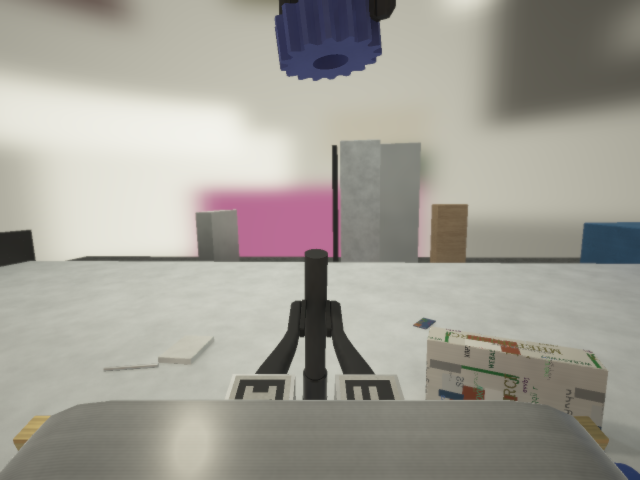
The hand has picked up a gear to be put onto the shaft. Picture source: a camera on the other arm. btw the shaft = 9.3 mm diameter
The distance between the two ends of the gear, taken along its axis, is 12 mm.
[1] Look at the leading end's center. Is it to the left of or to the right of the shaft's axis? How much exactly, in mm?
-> Right, 3.9 mm

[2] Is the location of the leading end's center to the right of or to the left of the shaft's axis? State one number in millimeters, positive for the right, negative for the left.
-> +3.9

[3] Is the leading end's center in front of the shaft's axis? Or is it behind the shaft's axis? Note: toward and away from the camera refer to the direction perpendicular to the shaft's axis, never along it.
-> In front

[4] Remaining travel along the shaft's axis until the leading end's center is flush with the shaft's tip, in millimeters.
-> 64.5 mm

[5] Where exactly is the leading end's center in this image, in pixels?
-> (330, 62)

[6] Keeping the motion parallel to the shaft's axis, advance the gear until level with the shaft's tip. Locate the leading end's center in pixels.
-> (326, 257)

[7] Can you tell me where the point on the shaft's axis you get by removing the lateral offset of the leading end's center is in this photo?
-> (317, 64)

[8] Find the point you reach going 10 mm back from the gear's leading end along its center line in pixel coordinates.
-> (326, 25)

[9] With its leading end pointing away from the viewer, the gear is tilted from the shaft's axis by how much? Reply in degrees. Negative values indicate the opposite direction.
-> -11

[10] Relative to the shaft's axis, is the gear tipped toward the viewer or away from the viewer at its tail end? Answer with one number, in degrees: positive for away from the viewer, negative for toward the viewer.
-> +11

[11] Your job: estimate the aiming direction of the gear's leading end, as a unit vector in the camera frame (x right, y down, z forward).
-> [0.12, 0.98, 0.18]

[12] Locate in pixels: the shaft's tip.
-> (316, 253)

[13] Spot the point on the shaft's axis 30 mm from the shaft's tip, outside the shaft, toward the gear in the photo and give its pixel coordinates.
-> (316, 175)

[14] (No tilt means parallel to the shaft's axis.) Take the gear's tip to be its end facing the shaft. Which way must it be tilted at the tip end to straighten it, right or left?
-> left
